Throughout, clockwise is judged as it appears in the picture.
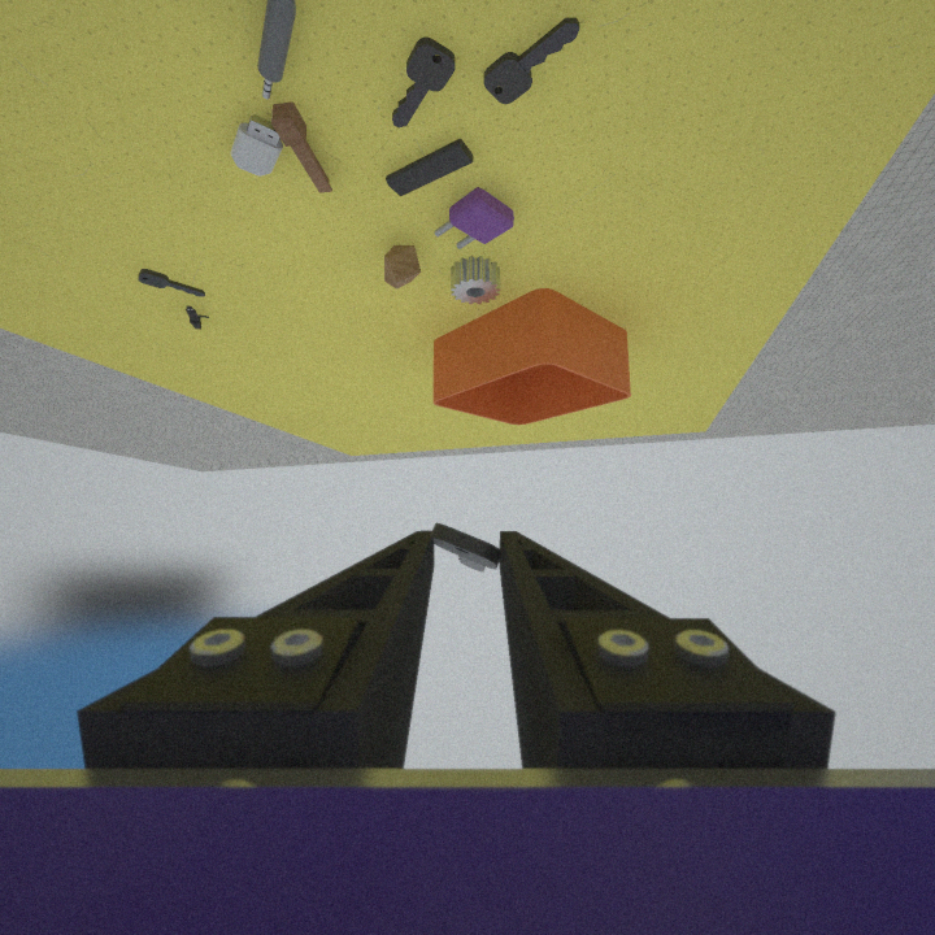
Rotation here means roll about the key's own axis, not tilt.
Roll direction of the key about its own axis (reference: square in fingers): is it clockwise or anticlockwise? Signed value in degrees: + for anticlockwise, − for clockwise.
-23
